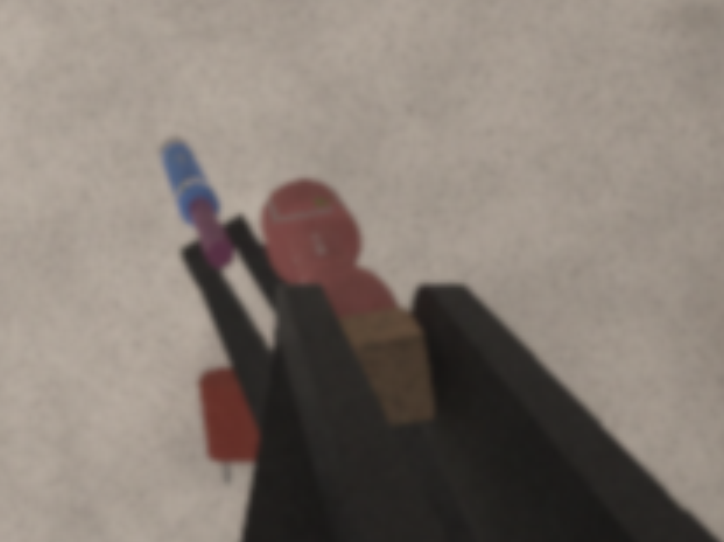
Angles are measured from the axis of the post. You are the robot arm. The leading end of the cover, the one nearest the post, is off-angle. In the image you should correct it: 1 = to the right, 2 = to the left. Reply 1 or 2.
2
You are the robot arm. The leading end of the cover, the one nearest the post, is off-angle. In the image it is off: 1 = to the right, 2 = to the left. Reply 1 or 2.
1
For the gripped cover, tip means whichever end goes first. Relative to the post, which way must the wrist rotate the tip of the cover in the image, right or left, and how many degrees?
Left, 3 degrees
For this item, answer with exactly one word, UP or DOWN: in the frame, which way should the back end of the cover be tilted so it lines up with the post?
UP
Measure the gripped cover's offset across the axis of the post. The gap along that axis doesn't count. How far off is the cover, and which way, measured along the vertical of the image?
7.9 mm toward the top
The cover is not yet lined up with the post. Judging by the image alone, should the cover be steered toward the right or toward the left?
Toward the left
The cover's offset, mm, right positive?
14.2 mm
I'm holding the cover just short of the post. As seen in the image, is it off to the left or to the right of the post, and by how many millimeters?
To the right, 14.2 mm
